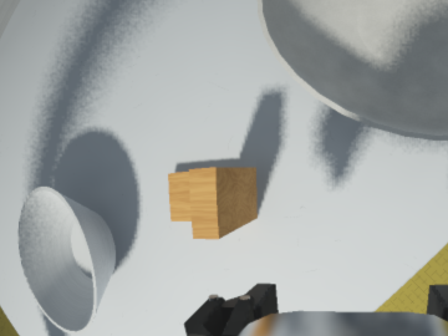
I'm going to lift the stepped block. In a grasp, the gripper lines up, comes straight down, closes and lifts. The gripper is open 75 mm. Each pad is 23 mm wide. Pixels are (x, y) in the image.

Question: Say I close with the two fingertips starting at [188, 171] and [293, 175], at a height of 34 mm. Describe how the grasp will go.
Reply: It's held firmly, and lifts cleanly.
